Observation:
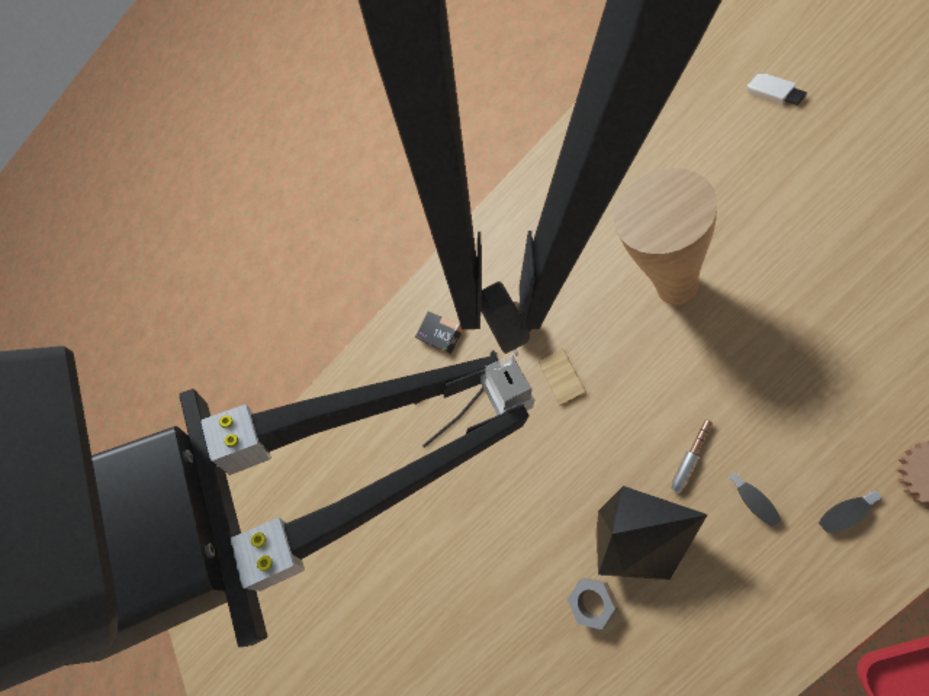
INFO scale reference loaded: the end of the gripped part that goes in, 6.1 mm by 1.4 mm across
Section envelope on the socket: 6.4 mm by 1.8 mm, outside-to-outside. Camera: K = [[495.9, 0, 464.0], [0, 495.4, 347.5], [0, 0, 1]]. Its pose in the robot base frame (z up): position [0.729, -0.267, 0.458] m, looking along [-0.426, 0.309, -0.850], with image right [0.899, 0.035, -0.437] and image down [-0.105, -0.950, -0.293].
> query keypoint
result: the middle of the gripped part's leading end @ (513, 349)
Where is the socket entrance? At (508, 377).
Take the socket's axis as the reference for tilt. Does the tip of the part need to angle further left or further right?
Further left
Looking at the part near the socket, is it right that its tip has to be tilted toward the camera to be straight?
Yes
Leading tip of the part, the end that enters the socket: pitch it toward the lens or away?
Toward the lens
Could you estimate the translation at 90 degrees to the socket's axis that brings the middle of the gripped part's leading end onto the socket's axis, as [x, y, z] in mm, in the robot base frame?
[-0.8, 1.1, 0.2]
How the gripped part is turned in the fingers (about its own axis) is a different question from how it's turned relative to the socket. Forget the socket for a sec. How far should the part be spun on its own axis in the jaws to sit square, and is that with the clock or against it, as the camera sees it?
24 degrees with the clock
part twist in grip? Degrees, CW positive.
-24°
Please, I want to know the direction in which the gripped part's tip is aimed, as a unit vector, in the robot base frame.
[-0.24, -0.03, -0.97]
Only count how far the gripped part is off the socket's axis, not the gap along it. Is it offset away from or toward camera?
Toward
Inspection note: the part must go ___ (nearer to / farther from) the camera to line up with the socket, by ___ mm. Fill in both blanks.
Farther from, 1 mm
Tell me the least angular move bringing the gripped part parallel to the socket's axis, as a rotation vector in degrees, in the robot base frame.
[-5, 9, 1]
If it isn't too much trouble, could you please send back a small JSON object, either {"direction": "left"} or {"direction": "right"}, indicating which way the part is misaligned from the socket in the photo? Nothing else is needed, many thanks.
{"direction": "right"}
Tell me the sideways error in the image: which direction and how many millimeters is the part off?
Right, 1 mm
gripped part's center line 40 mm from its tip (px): (497, 300)
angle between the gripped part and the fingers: 12°
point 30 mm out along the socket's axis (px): (511, 346)
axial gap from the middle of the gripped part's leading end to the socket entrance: 30 mm
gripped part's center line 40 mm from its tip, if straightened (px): (520, 289)
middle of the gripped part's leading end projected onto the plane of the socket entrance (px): (510, 380)
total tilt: 10°
